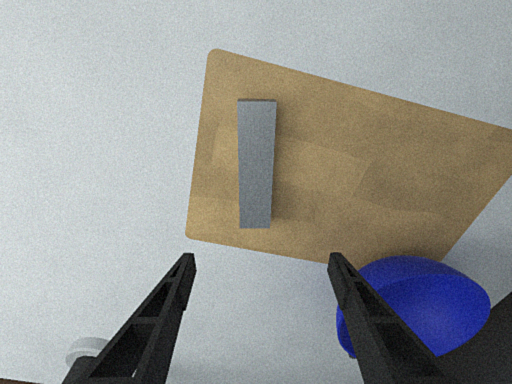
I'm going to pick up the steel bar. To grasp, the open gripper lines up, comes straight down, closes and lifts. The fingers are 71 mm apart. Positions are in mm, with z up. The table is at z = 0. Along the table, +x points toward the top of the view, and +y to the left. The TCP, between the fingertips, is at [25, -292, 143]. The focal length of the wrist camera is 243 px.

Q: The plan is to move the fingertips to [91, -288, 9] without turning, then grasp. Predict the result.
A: It swings in the fingers, since they grip too far from its center of mass.

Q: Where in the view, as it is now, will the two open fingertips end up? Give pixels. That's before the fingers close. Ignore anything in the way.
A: [215, 97] and [295, 97]

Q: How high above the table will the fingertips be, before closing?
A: 9 mm
